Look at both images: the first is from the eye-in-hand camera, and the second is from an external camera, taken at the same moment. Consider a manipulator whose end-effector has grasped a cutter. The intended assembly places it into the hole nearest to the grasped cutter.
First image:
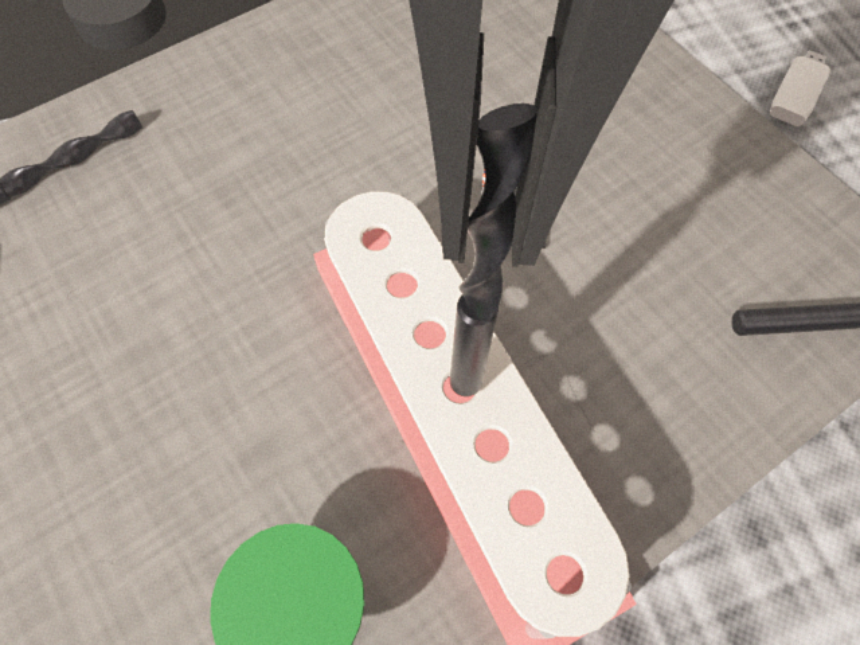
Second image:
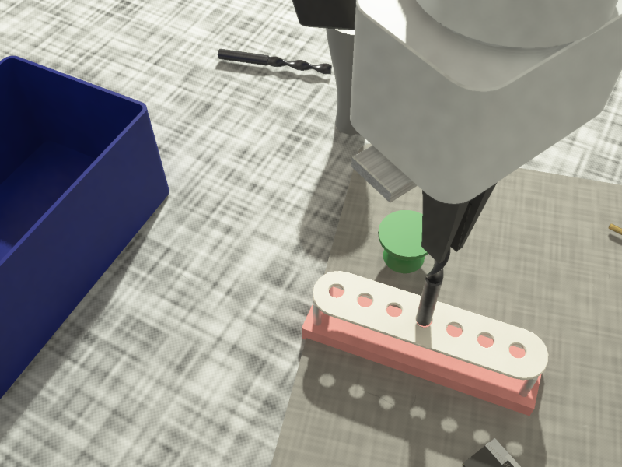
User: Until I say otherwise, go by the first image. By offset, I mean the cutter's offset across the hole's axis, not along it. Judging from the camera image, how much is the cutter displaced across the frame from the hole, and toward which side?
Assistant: 1.2 mm toward the right
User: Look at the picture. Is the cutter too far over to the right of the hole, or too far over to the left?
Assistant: right
